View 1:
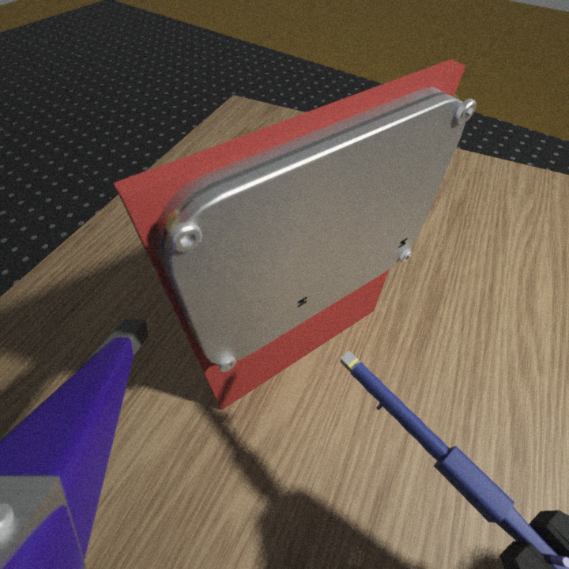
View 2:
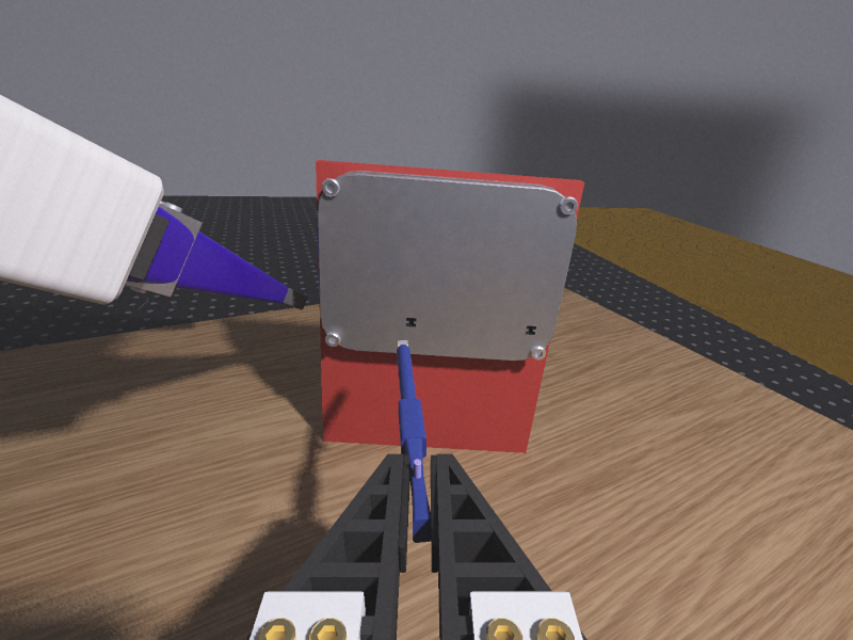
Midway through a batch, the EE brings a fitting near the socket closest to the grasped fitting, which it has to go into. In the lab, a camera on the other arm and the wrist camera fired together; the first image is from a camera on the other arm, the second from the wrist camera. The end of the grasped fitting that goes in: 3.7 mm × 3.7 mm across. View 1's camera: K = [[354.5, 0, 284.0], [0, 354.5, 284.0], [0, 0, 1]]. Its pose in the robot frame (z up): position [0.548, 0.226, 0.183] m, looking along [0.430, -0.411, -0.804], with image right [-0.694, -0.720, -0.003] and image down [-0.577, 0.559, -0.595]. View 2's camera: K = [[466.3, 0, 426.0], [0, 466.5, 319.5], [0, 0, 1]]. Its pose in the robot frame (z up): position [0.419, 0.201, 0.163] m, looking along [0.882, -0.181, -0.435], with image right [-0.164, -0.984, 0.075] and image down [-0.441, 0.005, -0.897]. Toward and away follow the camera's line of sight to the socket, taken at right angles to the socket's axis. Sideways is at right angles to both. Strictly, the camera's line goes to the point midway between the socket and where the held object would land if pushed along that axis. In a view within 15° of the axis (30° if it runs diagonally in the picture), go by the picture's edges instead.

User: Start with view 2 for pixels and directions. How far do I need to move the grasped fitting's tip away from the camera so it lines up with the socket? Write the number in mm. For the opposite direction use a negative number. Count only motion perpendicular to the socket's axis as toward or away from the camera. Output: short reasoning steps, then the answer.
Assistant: View 2: tip at (402, 344), socket at (411, 322)
View 1: tip at (344, 356), socket at (302, 302)
Let g be the gap along the axis, d the offset away from view 2's camera, and s the offset to the right in view 2
s ≈ -2.7 mm
In view 2 it looks 8.4 mm out along the axis: 0.44 g + 0.9 d + 0.01 s = 8.4
In view 1 it looks 21.7 mm out along the axis: 0.9 g + 0.39 d + 0.17 s = 21.7
Solving: g = 26.1 mm, d = -3.4 mm
Answer: +3.4
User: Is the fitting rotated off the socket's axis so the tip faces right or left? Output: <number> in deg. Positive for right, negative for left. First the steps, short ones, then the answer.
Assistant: Tip at (402, 344)
50 mm back along its center line: (412, 436)
If it were straight, that would be at (394, 431)
The difference has a component of 18.4 px right
At about 3.6 px/mm, that's 18.4 / 3.6 = 5.1 mm
Its back end leans asin(5.1 / 50) = 6° that way, so its tip points left
Answer: -6
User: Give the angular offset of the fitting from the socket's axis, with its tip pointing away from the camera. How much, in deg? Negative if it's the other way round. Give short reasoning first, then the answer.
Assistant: Tip at (402, 344)
50 mm back along its center line: (412, 436)
If it were straight, that would be at (394, 431)
The difference has a component of 3.9 px away from the camera
At about 2.85 px/mm, that's 3.9 / 2.85 = 1.4 mm
Its back end leans asin(1.4 / 50) = 2° that way, so its tip points toward the camera
Answer: -2
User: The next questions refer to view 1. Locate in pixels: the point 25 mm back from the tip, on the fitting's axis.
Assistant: (406, 418)
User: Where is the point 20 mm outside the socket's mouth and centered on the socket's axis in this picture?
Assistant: (337, 342)
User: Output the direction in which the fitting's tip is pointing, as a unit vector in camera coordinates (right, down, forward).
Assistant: [-0.65, -0.63, 0.43]
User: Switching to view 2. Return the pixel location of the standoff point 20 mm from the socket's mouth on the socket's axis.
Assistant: (409, 345)
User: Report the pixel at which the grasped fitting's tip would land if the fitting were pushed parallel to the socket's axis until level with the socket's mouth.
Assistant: (405, 314)
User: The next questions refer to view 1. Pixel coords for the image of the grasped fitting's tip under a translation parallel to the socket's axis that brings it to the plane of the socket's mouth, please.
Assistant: (296, 300)
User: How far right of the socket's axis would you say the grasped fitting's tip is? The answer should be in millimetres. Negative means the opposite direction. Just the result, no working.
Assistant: -1.1
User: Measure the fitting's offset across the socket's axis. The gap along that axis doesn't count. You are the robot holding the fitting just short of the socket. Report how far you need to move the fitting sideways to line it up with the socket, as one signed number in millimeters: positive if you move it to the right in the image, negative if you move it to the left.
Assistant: +1.1 mm
